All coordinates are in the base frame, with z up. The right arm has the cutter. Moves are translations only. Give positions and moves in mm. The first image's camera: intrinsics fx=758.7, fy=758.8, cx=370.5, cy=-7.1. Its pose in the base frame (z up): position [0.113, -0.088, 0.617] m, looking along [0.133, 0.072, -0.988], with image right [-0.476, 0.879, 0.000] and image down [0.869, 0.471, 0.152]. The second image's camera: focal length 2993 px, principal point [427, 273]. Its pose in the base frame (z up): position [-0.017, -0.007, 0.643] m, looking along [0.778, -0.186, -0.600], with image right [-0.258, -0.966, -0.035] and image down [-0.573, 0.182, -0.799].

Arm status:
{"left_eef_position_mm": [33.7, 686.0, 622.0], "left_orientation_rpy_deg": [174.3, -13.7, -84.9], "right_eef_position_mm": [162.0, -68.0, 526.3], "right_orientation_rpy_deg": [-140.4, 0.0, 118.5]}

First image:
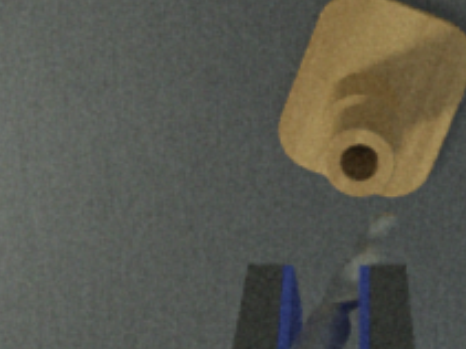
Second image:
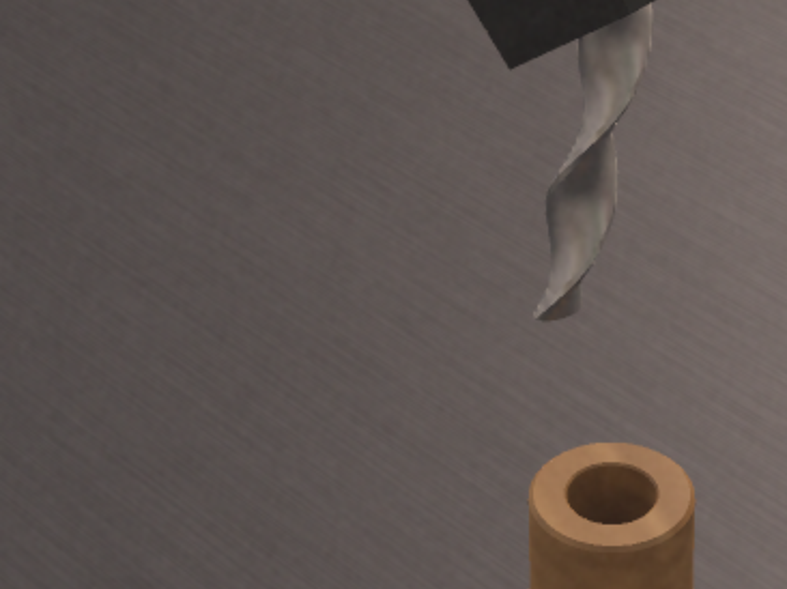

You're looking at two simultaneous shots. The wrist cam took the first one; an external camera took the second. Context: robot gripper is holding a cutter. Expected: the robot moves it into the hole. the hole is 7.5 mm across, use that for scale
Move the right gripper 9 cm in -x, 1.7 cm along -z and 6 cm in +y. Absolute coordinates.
[72.0, -8.0, 509.3]
